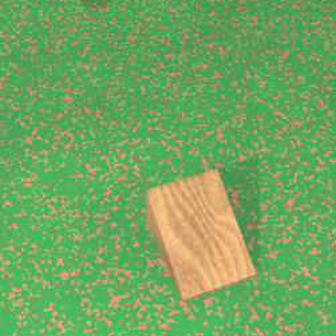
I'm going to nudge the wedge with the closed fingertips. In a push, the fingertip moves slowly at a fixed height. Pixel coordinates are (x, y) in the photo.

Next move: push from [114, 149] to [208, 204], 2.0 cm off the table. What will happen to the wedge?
It slides, and turns clockwise by about 20° (seen from above).
